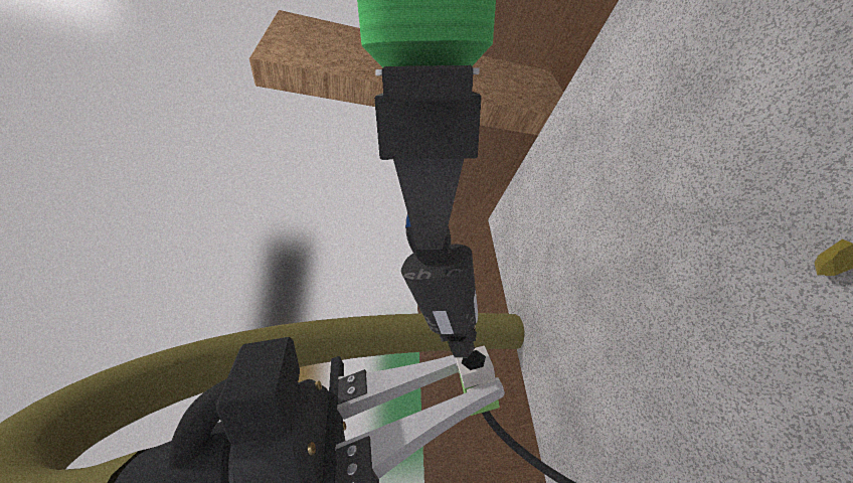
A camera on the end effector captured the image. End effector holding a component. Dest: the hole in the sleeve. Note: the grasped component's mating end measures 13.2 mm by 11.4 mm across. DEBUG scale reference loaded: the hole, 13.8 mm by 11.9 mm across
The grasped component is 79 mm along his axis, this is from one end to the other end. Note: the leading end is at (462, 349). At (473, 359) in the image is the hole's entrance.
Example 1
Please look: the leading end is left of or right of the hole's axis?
Left
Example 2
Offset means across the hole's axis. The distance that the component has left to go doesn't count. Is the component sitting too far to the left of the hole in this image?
Yes
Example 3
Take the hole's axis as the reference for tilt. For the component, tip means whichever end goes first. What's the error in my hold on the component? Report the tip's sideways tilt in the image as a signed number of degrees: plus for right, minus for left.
4°
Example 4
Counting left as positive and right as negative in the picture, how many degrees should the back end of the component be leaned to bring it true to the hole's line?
-4°
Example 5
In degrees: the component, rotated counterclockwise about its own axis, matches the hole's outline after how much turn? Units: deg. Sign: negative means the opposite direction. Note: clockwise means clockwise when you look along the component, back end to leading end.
22
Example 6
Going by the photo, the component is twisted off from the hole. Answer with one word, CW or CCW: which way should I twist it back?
CCW
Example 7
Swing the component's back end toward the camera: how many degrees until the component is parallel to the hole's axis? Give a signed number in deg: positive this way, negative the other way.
-1
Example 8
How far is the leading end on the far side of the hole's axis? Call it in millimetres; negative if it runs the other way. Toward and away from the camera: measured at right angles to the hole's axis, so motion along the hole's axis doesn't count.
-1
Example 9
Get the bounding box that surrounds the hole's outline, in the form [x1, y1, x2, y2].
[461, 350, 485, 370]
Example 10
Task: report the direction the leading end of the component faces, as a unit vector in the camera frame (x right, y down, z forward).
[0.26, 0.86, 0.44]
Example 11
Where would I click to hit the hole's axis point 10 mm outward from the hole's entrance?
(470, 345)
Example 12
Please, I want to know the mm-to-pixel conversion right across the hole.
1.9
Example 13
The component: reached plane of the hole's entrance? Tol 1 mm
No
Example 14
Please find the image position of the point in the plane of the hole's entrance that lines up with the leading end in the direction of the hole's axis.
(465, 362)
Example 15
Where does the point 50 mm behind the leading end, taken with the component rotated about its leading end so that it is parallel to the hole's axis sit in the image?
(445, 266)
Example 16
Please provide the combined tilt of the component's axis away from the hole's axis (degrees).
4°
